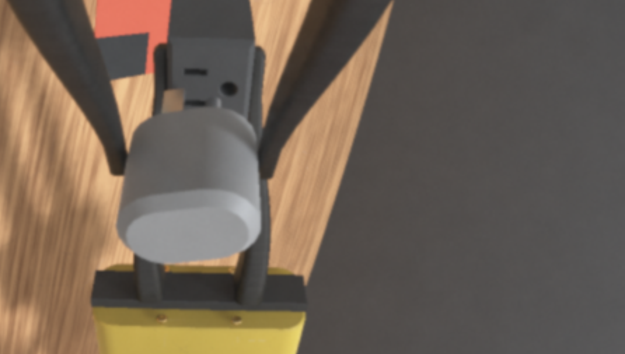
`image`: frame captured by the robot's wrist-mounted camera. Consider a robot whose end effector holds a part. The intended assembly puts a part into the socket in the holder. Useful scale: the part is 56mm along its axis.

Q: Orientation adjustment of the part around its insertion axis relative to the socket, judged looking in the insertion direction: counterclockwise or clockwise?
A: clockwise
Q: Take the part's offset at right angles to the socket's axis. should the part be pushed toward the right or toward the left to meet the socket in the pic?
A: toward the right
